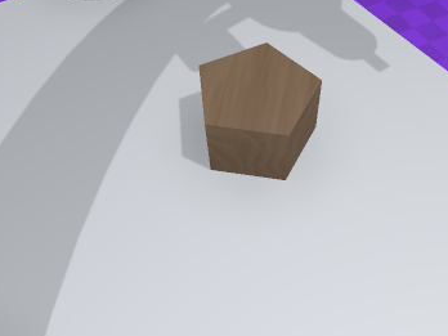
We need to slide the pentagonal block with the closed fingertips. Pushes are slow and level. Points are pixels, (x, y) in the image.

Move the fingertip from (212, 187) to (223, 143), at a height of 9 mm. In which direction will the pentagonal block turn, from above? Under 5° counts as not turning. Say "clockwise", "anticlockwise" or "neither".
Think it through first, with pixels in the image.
In the image, it goes mostly up.
The center of mass is at (256, 111). Projected to the push's height, it's at (256, 125).
The push's line passes left of the center of mass.
Pushing up, left of the center of mass, turns it clockwise.
Answer: clockwise
